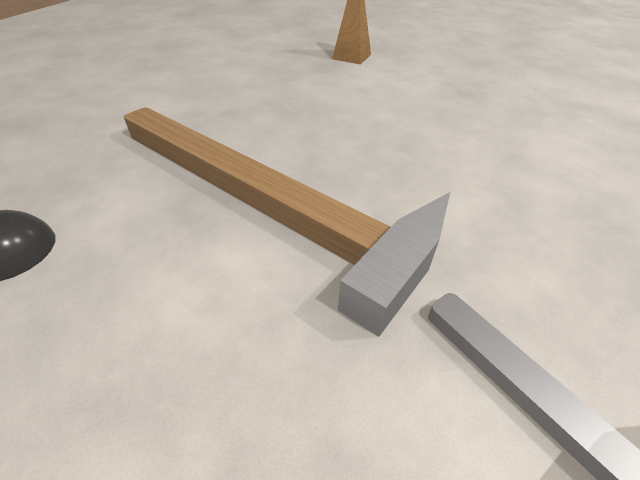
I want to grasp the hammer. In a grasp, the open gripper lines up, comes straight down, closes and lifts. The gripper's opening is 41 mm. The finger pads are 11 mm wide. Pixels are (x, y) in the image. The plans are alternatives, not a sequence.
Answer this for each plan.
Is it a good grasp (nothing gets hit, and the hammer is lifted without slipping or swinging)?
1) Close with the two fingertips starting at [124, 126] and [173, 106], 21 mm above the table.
No.
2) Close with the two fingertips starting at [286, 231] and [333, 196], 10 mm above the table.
Yes.
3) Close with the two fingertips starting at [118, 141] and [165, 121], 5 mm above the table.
No.
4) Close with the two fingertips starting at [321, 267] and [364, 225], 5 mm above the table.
Yes.
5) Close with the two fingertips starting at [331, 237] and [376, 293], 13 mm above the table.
No.
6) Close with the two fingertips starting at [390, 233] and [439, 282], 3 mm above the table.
No.
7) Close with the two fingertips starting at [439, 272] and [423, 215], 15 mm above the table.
No.
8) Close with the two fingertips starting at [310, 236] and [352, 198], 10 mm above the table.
Yes.
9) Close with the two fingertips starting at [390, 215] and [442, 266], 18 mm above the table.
Yes.
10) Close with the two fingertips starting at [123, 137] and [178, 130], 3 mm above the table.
No.
